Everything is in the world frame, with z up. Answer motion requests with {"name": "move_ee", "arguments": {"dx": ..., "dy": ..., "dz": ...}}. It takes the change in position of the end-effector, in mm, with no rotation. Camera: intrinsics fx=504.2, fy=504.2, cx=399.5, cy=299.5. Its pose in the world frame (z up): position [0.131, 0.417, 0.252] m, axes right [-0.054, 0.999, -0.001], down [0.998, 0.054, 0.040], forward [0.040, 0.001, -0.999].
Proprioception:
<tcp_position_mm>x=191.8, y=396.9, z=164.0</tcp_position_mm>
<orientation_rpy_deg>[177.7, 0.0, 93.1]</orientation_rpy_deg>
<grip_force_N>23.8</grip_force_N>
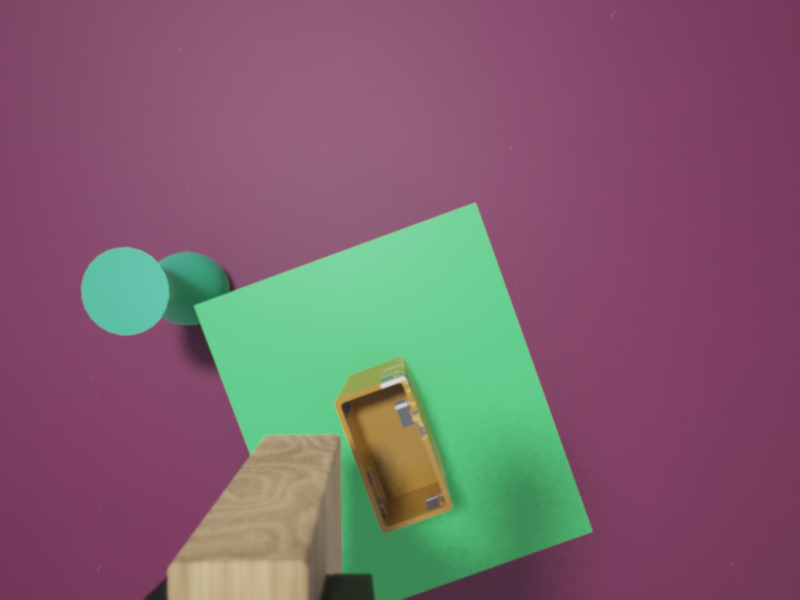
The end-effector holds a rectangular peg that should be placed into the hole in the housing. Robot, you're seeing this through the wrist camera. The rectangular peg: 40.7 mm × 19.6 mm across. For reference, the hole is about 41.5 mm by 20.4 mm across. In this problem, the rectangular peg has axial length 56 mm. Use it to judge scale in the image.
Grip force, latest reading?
23.8 N
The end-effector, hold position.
{"name": "move_ee", "arguments": {"dx": 0.0, "dy": 0.0, "dz": 0.0}}
